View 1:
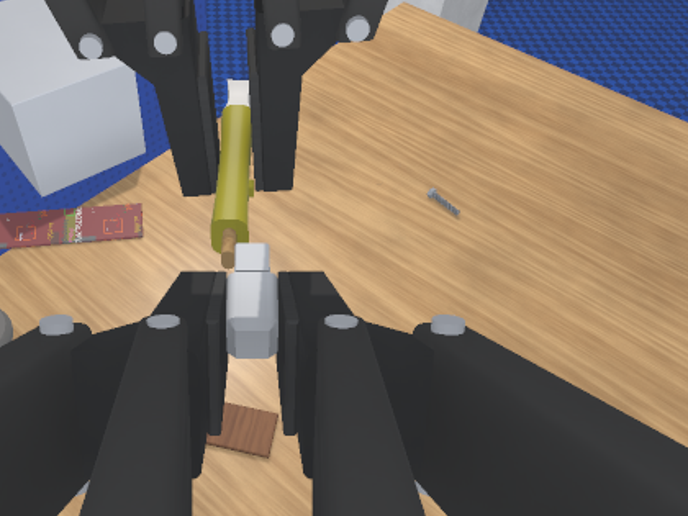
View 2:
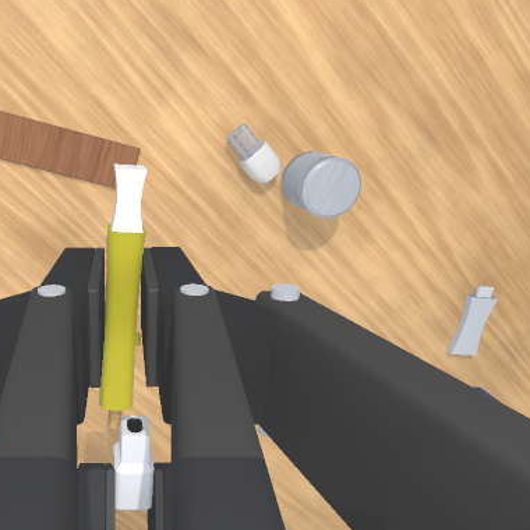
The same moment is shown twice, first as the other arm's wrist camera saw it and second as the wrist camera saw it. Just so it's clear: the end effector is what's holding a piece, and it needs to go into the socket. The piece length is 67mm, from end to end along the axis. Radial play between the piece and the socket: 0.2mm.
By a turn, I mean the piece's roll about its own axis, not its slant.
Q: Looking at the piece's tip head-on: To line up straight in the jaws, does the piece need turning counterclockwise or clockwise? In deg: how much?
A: Counterclockwise, 3°
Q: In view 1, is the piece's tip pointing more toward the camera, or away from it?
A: Toward
